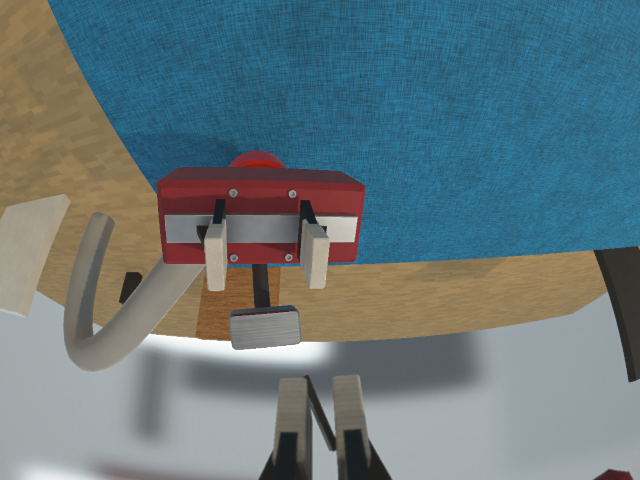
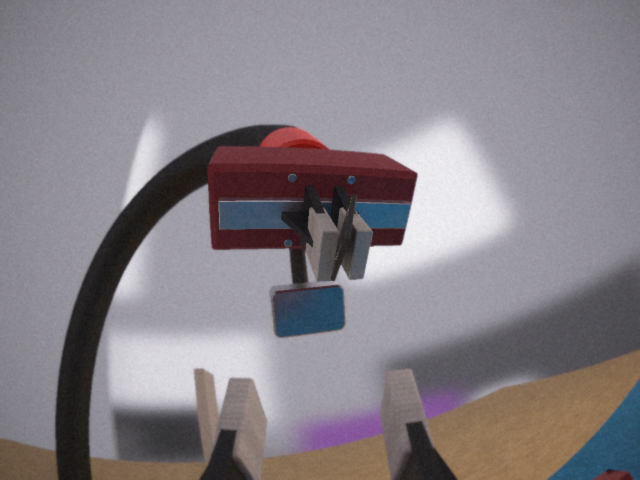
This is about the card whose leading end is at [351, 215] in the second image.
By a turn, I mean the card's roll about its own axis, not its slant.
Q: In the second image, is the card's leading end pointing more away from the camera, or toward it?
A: Toward
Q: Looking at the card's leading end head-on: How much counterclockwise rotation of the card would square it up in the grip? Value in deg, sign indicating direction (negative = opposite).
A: 20
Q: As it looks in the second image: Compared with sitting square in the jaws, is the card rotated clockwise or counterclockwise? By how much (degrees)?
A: Clockwise, 20°
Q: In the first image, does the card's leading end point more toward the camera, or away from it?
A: Away
